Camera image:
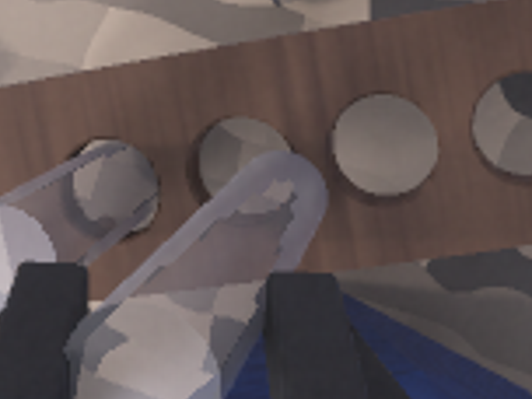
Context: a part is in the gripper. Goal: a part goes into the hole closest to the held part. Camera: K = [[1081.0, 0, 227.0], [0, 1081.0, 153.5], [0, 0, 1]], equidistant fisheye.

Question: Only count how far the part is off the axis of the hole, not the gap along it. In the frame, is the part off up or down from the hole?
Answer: down

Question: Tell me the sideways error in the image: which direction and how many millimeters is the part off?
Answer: Right, 6.6 mm
